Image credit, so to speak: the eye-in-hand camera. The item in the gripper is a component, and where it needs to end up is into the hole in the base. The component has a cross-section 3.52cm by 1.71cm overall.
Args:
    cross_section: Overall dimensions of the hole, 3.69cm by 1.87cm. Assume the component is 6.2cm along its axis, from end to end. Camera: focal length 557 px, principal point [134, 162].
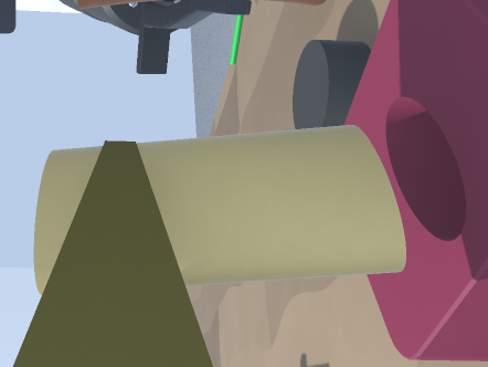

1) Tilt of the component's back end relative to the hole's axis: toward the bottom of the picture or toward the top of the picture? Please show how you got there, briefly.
Tip at [371, 191]
50 mm back along its center line: [110, 211]
If it were straight, that would be at [108, 184]
The difference has a component of 28.0 px toward the bottom of the picture
At about 5.22 px/mm, that's 28.0 / 5.22 = 5.4 mm
Its back end leans asin(5.4 / 50) = 6° that way, so its tip points toward the top of the picture
Answer: down
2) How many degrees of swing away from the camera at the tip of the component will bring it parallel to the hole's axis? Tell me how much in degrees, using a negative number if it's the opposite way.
+6
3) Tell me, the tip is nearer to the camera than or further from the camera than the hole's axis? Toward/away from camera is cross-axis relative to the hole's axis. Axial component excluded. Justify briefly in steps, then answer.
Tip at [371, 191], hole at [420, 163]
Gap along the axis ≈ 12.2 mm
Pushed straight in, it lands at [434, 193]
Its miss has a component of 14.9 px nearer to the camera
Scale that way ≈ 2.83 px/mm
Offset = 14.9 / 2.83 = 5.3 mm
Answer: nearer
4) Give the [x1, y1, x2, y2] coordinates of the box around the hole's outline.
[385, 96, 466, 240]
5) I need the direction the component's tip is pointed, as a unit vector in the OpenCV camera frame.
[0.99, -0.08, -0.08]
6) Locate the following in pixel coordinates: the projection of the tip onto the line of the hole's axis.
[360, 161]
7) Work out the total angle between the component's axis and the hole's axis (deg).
9
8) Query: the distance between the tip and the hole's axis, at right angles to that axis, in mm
7.9
